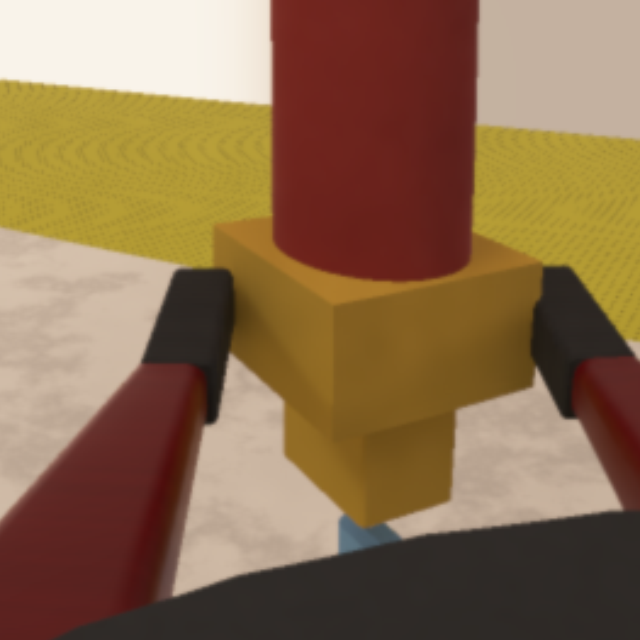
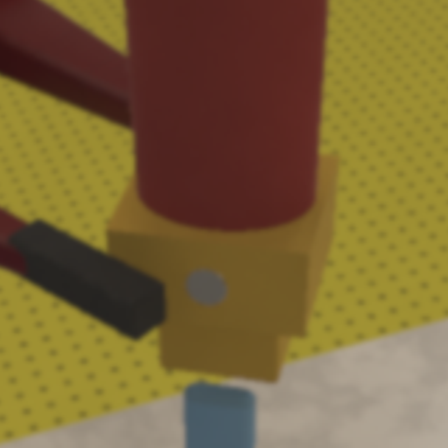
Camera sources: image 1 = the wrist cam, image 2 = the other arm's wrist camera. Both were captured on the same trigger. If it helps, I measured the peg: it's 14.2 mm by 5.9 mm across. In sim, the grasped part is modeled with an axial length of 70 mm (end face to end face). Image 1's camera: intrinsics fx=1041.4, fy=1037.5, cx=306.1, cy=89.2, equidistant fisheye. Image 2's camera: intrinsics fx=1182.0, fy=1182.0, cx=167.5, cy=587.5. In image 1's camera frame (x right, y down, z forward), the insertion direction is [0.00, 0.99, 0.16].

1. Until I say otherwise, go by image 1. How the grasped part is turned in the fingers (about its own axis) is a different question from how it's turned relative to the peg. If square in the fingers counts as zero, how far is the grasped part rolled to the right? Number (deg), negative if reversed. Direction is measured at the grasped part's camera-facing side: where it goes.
+27.4

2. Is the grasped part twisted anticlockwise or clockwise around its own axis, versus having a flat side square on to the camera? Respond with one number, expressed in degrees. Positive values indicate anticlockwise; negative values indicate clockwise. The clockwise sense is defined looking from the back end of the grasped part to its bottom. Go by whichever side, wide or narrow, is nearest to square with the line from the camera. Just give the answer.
+31.0

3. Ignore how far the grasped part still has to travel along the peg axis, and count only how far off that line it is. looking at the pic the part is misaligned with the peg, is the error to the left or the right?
to the left

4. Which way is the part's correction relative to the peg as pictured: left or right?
Right

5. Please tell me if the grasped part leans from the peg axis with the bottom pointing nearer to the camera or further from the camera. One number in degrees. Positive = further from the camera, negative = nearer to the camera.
0.0
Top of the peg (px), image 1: (375, 527)
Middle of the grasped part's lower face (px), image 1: (364, 478)
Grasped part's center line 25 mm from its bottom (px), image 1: (368, 307)
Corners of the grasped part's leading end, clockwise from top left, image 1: (281, 454), (366, 433), (454, 501), (361, 531)
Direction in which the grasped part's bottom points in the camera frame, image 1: [0.00, 0.99, 0.16]
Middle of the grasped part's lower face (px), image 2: (225, 353)
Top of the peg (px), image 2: (219, 389)
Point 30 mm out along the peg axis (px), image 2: (218, 255)
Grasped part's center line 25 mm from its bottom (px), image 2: (225, 236)
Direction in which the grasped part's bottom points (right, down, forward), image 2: [0.04, 0.63, 0.78]
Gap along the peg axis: 7.9 mm
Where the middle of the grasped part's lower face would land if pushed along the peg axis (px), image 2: (226, 385)
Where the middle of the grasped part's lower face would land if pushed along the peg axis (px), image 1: (363, 526)
